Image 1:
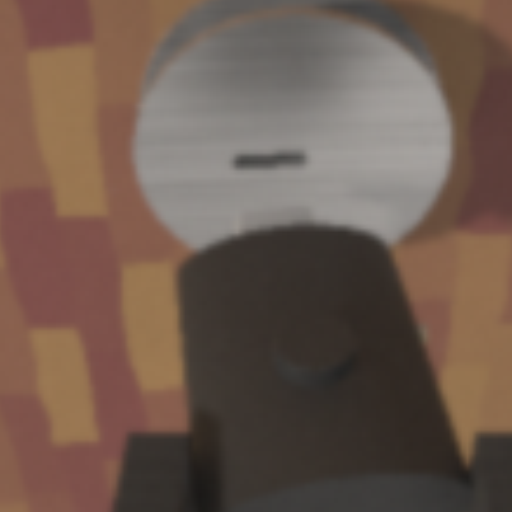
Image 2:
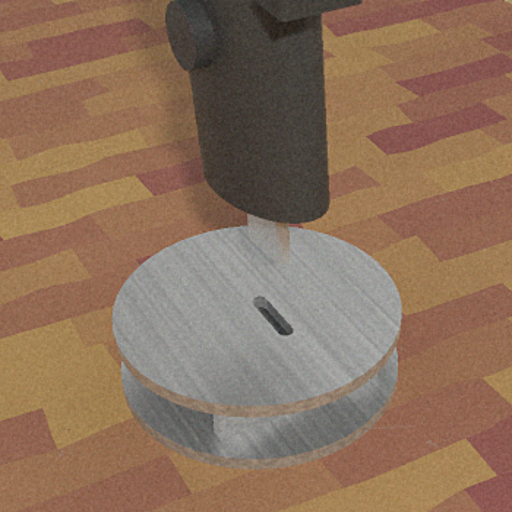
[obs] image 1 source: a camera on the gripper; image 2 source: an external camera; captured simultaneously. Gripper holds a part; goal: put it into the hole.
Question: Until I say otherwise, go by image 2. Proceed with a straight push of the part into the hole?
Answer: No. Swing the part's back end 3 degrees right and 5 degrees toward the camera, pivoting on its tip. Then guide it straight in.

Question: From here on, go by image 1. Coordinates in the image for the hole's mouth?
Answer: [270, 161]

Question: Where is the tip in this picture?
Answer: [273, 215]

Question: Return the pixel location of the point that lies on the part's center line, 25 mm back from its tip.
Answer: [294, 313]

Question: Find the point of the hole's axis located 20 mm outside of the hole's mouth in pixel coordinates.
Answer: [273, 228]

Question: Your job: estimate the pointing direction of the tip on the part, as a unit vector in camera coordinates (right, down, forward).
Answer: [-0.16, -0.72, 0.67]

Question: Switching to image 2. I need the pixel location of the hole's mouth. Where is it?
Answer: [272, 315]

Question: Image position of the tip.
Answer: [270, 249]

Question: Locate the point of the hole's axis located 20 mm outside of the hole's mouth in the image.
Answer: [269, 233]

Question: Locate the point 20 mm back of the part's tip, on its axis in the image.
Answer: [261, 153]

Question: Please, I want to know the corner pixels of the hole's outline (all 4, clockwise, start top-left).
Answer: [249, 299], [262, 294], [296, 332], [281, 337]

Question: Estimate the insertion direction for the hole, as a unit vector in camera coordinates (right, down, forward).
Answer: [0.00, 0.76, 0.65]

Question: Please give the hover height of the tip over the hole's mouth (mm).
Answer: 16 mm

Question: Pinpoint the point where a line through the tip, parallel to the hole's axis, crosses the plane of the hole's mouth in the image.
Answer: [272, 315]

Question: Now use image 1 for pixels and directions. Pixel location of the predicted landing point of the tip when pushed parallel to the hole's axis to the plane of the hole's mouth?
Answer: [270, 161]

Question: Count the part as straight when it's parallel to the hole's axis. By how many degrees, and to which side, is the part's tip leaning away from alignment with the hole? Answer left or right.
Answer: 6 degrees, left

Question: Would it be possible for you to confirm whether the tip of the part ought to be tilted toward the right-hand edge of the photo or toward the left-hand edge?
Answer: It ought to be tilted toward the right-hand edge.
